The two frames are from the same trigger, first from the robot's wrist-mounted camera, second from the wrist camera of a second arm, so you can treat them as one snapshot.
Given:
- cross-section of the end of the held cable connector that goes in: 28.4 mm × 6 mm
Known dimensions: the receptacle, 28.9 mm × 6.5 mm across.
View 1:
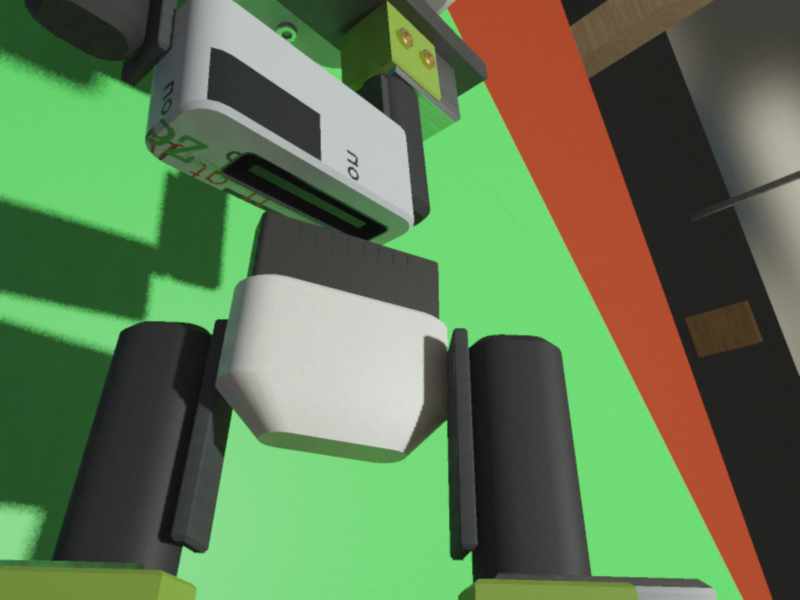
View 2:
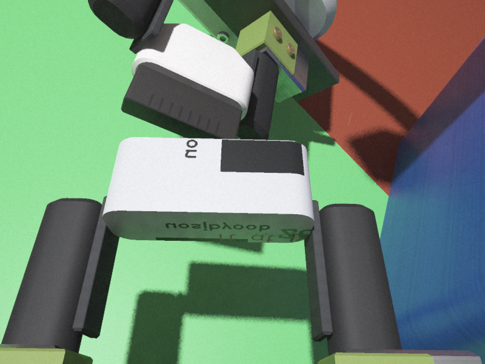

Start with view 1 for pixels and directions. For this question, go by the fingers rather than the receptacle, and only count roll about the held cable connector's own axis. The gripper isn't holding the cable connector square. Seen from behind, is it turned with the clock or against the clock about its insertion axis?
It's turned with the clock.
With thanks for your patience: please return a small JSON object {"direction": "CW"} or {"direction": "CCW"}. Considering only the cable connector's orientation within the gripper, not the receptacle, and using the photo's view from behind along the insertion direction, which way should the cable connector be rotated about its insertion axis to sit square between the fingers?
{"direction": "CCW"}
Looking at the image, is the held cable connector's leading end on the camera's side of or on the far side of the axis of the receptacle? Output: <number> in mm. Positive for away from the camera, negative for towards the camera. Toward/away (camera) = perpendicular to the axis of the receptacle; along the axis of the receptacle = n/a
2.1
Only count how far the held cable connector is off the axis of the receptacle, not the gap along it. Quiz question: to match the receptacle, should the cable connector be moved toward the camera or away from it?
Toward it
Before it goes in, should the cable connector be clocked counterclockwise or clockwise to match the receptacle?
clockwise
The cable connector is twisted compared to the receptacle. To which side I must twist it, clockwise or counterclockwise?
Clockwise
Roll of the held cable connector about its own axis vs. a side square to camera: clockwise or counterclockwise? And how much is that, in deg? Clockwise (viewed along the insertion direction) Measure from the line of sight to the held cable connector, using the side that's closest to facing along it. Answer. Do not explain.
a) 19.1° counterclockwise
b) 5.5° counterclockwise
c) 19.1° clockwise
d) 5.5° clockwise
c
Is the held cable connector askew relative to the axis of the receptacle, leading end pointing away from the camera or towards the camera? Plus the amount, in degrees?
away, 6.6°
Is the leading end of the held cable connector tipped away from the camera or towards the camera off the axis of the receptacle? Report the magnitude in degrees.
away, 6.6°
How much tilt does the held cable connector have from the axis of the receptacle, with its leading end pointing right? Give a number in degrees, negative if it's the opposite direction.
5.9
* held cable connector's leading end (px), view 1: (350, 247)
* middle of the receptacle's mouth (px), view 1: (312, 203)
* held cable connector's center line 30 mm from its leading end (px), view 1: (335, 438)
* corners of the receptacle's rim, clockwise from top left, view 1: (218, 172), (247, 151), (389, 229), (361, 243)
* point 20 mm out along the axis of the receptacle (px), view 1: (313, 324)
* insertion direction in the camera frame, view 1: [-0.07, -0.91, 0.41]
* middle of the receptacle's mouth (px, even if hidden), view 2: (200, 156)
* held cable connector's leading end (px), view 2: (179, 128)
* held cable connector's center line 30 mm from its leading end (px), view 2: (205, 47)
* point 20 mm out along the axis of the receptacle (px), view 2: (205, 96)
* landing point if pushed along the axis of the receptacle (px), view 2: (176, 150)
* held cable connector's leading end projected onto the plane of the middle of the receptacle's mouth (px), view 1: (348, 210)
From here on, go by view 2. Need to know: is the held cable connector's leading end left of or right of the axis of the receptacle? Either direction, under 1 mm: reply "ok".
left
